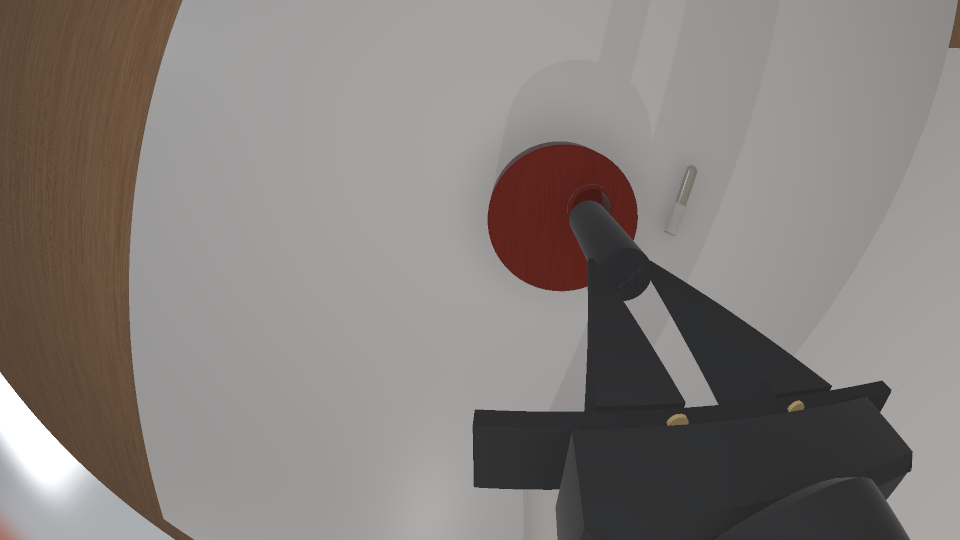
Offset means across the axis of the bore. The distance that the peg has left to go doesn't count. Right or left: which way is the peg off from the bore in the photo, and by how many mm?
Left, 4.5 mm

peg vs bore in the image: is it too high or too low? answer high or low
low
